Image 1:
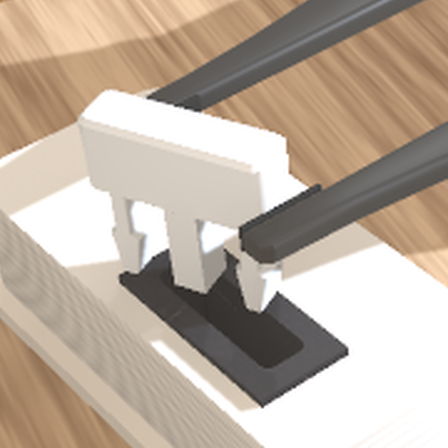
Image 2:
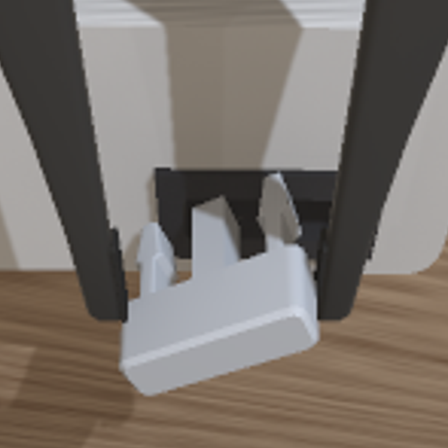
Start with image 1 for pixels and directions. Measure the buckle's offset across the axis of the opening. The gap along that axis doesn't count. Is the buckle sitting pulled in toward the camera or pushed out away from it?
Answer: Pushed out away from the camera, 9.3 mm.
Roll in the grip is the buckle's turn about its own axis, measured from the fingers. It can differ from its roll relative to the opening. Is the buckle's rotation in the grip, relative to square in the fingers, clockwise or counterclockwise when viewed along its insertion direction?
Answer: Counterclockwise
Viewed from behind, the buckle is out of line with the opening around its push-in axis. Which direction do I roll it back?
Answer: Clockwise
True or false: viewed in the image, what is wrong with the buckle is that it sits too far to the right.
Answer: False
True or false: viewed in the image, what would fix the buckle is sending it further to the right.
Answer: True
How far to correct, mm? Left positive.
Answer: -4.2 mm
